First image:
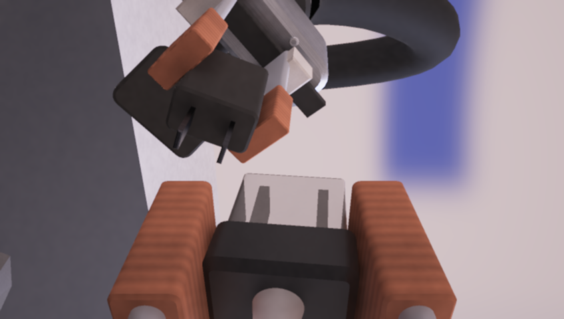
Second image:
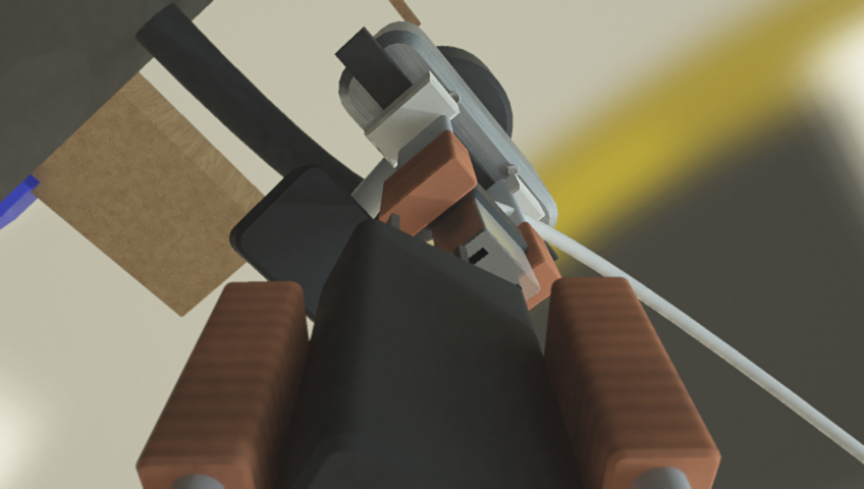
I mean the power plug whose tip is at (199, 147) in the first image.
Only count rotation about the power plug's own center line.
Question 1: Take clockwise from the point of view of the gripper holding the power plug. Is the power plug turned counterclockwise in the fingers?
no
